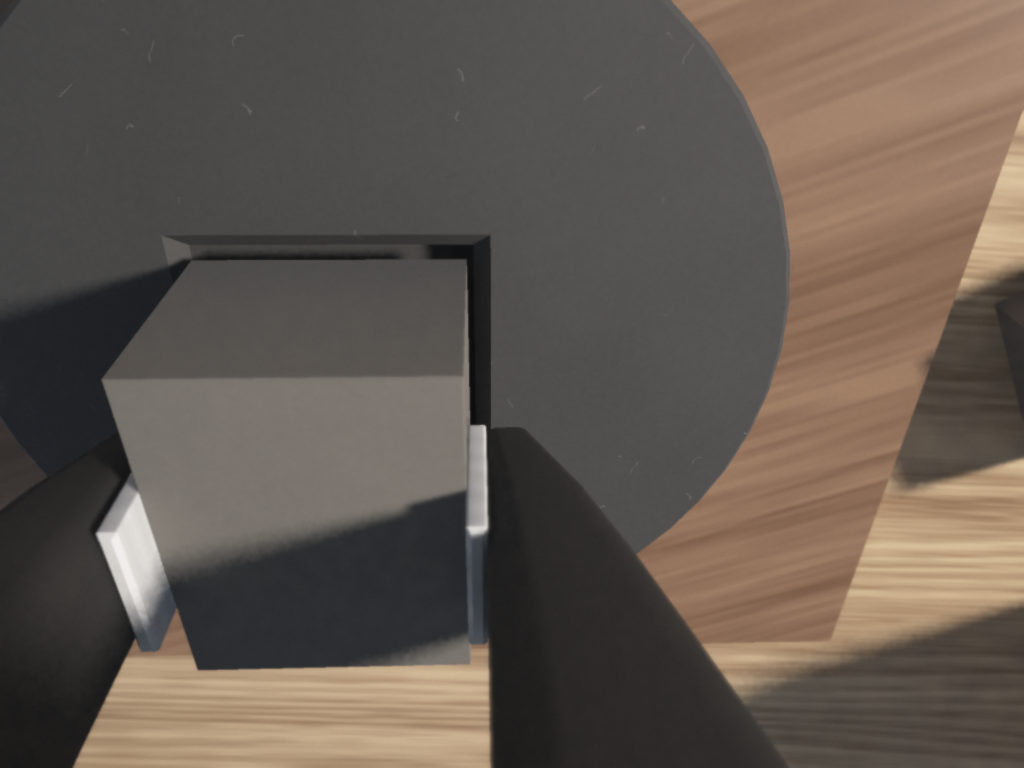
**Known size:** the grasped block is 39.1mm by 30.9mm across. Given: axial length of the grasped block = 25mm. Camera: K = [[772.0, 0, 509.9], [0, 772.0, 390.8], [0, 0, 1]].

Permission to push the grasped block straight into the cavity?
Yes. It's lined up and straight, so slide it straight in.
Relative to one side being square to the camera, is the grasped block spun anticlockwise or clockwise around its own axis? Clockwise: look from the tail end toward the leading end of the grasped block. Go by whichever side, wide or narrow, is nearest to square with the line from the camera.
Anticlockwise
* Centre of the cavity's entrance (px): (347, 400)
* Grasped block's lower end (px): (347, 402)
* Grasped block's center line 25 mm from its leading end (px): (313, 541)
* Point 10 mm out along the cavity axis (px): (335, 448)
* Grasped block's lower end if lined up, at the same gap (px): (347, 401)
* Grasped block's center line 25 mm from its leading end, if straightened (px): (313, 541)
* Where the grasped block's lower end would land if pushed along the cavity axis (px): (348, 401)
